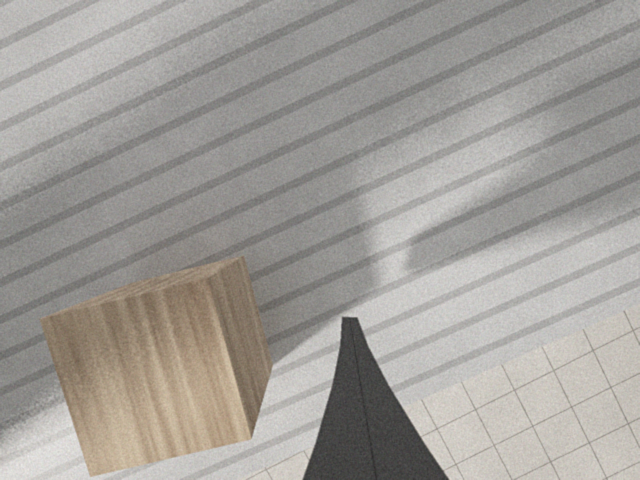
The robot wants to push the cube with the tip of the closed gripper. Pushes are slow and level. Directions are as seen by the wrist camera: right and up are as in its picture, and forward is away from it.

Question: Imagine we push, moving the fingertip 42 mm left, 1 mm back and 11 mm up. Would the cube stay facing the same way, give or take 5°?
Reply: No.

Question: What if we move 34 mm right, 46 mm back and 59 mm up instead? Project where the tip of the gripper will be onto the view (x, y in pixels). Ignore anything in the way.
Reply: (554, 71)

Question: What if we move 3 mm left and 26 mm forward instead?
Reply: (336, 313)
